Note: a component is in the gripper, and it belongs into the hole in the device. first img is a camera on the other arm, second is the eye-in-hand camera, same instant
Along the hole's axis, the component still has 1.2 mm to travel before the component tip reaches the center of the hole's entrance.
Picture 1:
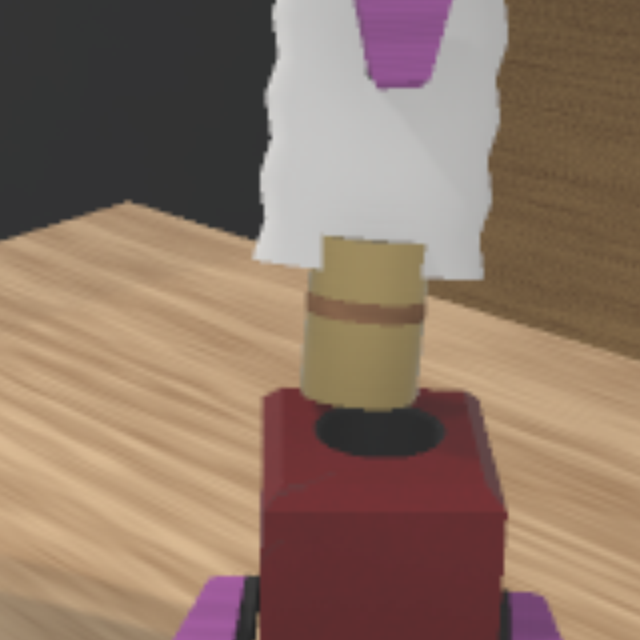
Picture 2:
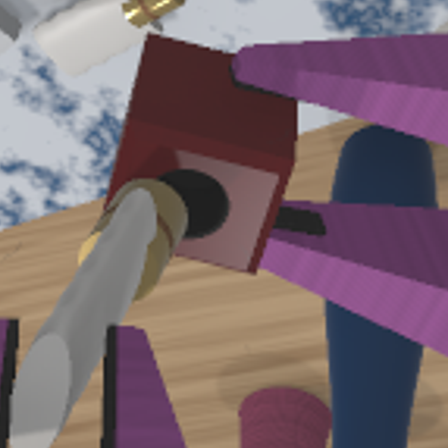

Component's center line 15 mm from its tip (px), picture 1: (372, 232)
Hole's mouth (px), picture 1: (379, 429)
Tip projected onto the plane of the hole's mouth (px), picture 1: (357, 408)
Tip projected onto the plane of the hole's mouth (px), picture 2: (151, 206)
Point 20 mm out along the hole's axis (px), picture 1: (388, 215)

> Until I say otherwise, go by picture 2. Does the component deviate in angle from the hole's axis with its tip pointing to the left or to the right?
Right
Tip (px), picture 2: (150, 212)
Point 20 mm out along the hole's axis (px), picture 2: (173, 297)
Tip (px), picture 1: (357, 396)

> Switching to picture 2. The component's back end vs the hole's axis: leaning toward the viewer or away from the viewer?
Toward

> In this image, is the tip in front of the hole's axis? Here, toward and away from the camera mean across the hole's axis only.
No

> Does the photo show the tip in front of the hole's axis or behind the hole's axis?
Behind
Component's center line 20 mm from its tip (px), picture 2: (105, 288)
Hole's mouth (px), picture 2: (186, 204)

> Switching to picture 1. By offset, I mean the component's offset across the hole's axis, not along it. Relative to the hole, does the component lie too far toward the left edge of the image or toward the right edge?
It lies too far toward the left edge.

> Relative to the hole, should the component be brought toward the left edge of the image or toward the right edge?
It should be brought toward the right edge.
